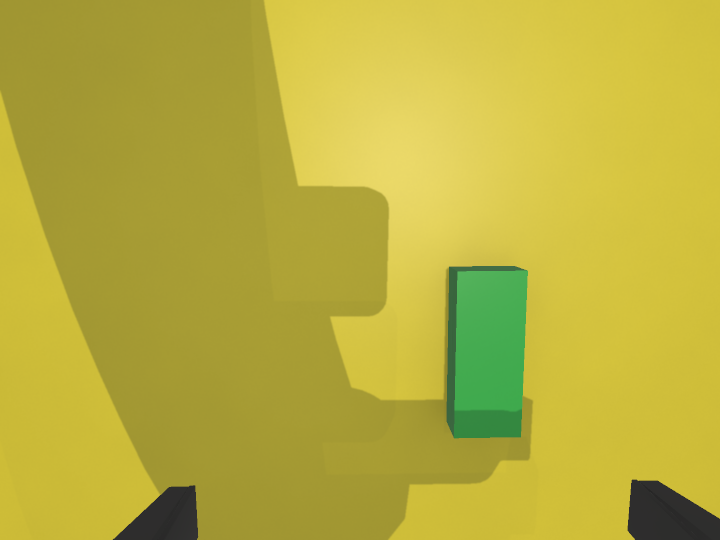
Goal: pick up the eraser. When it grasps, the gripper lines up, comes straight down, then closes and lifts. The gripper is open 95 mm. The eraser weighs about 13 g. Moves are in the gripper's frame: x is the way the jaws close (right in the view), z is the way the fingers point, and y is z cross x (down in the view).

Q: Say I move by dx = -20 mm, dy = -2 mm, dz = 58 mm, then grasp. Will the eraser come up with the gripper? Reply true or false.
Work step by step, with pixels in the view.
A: Open fingertips: (197, 395) and (472, 393)
Their height above the table: 6 mm
Way in: a finger hits the eraser at (478, 383).
Answer: false
